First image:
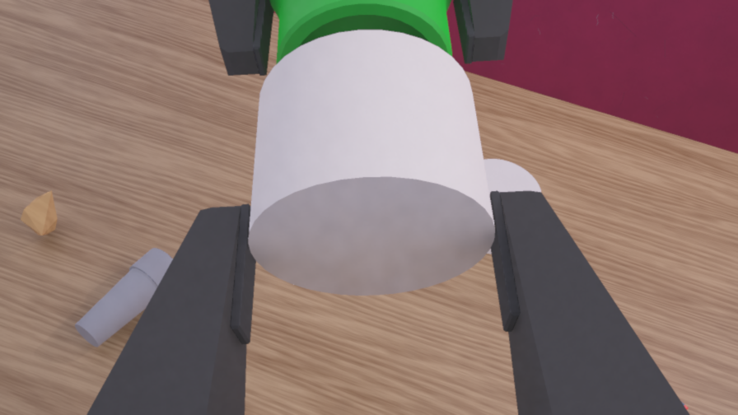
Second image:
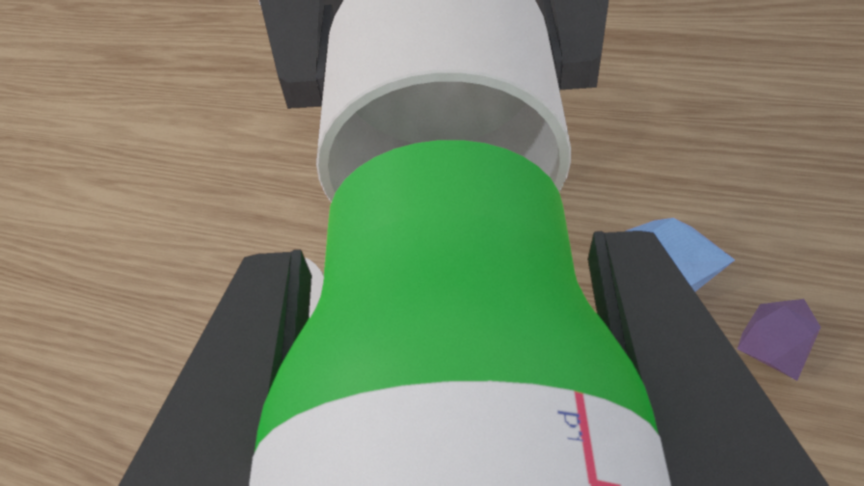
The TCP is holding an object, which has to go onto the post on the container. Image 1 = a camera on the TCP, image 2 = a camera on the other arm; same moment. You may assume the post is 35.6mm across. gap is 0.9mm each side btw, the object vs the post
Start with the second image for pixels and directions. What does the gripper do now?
It's lined up and straight, so slide it straight on.
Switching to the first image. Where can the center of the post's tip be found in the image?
(364, 71)
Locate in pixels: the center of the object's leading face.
(366, 110)
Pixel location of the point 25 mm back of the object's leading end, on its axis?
(370, 221)
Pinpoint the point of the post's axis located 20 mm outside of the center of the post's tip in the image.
(367, 150)
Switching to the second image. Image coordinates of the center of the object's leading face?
(443, 172)
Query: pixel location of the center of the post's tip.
(445, 221)
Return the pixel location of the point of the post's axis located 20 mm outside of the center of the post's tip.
(441, 130)
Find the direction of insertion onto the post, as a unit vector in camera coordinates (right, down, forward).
[0.02, 0.79, -0.61]
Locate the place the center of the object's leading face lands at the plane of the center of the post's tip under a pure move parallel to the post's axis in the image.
(446, 220)
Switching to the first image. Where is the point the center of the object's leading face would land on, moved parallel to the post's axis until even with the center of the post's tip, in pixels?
(364, 71)
